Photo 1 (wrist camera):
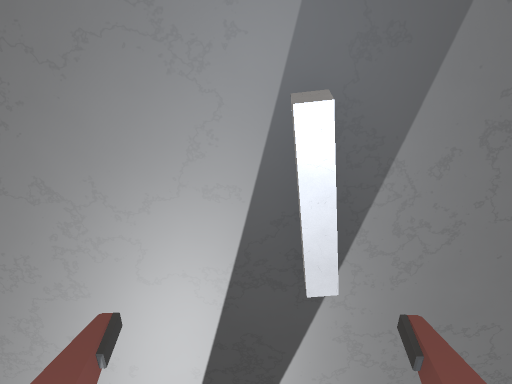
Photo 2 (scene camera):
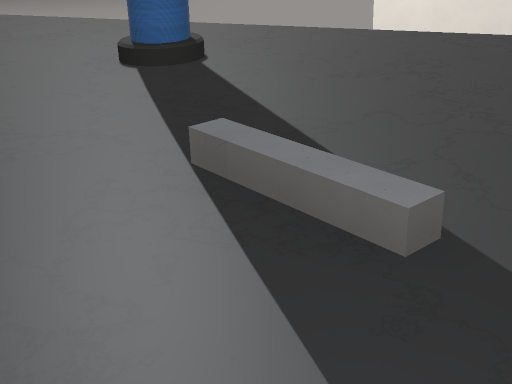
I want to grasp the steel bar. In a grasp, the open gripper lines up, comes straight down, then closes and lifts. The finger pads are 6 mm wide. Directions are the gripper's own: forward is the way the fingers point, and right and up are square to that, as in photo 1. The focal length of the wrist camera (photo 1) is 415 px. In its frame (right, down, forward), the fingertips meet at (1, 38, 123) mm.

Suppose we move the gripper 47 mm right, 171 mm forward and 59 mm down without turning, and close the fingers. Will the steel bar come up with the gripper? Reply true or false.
true

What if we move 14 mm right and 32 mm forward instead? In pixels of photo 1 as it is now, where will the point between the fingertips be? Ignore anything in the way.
(298, 253)

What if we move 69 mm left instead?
(29, 317)
